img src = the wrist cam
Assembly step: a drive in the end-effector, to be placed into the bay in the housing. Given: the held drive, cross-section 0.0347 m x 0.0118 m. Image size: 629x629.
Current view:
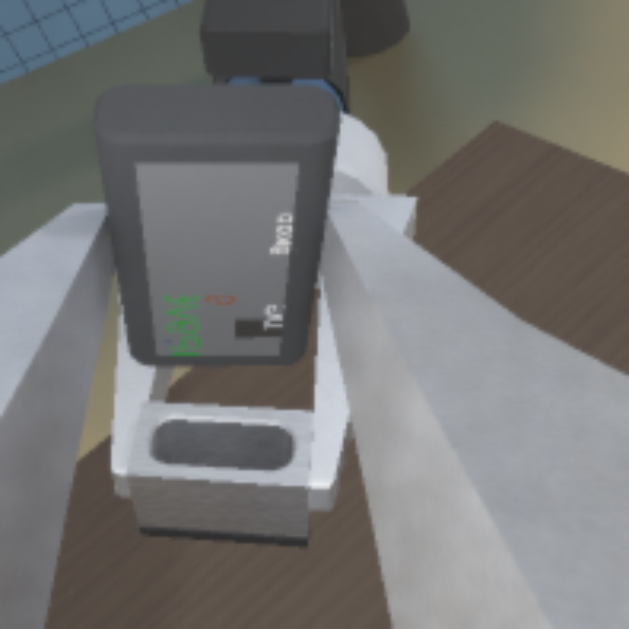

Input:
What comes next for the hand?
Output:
Tilt the drive's tail end 3° left and 9° away from the camera, pivoting on its leading end. Roll it 7° clockwise, as seen from its tail end. Move the drive 1.6 mm left and 15.1 mm away from the camera. Then guide it straight in.
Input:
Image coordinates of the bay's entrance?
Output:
[221, 442]
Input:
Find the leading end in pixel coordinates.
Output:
[217, 342]
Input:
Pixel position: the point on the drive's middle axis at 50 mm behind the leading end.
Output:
[217, 167]
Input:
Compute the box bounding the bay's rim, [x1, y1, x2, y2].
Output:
[150, 418, 293, 467]
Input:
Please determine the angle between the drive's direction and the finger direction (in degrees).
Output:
60°
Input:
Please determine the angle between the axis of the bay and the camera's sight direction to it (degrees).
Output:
34°
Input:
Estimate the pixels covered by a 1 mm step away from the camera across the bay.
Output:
3.3
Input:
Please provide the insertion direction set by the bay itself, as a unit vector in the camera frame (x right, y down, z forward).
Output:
[0.05, 0.71, 0.70]
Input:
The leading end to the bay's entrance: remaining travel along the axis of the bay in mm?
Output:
56.6 mm
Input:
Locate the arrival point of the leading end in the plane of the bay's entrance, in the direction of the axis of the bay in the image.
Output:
[233, 494]
